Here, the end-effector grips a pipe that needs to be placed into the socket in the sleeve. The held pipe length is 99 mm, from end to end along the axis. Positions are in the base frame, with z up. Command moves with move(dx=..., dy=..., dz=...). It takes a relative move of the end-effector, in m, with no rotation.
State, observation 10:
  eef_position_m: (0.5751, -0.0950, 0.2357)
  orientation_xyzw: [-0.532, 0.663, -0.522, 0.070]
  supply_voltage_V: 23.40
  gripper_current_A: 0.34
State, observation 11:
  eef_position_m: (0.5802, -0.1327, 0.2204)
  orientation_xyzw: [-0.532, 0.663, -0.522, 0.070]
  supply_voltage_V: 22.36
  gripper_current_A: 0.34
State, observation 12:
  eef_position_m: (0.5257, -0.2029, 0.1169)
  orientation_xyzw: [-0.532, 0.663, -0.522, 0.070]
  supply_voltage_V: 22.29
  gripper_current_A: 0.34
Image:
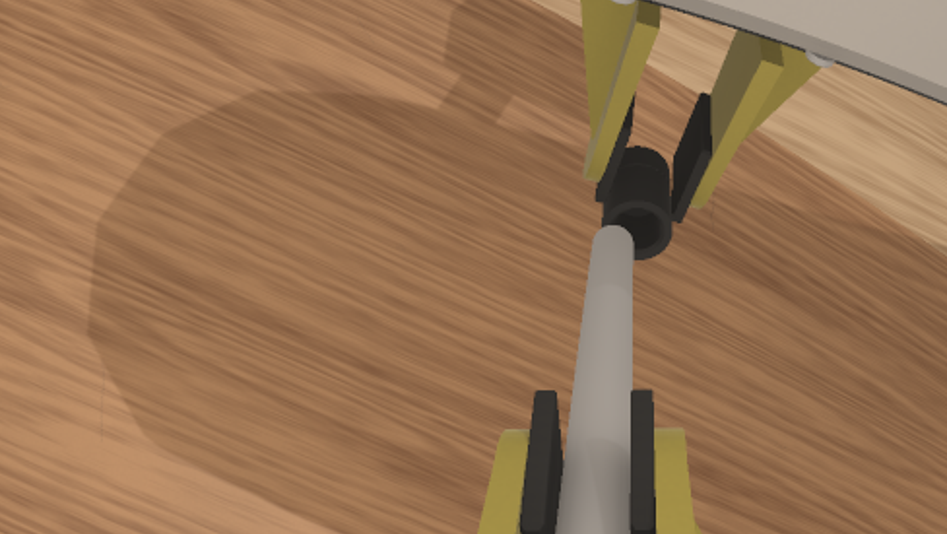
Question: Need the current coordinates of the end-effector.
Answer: (0.5257, -0.2029, 0.1169)
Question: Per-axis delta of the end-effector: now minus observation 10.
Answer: (-0.0494, -0.1079, -0.1188)
